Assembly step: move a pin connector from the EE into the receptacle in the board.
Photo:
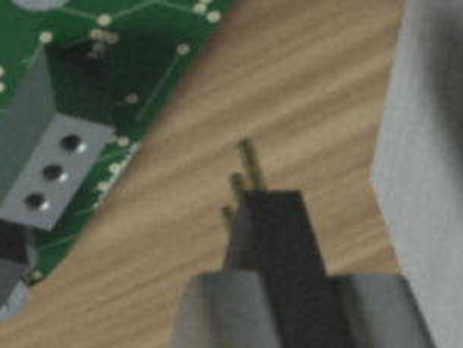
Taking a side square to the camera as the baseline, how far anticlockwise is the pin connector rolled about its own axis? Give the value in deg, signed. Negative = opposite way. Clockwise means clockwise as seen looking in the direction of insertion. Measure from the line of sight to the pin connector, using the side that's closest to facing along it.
-23

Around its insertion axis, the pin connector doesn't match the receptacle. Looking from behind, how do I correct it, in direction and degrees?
Clockwise by 18°

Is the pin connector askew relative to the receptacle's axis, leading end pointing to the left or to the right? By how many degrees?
0 degrees

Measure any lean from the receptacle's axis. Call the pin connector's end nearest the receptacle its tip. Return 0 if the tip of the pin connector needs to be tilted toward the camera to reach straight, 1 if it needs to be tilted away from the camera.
0

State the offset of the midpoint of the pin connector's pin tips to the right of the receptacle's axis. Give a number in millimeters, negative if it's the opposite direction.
14

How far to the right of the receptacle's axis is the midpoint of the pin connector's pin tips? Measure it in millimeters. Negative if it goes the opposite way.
14

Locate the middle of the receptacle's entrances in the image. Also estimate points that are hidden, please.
(53, 173)

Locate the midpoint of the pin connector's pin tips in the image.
(236, 178)

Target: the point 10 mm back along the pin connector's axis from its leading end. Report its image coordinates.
(259, 260)

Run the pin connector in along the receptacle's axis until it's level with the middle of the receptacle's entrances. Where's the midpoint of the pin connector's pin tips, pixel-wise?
(223, 134)
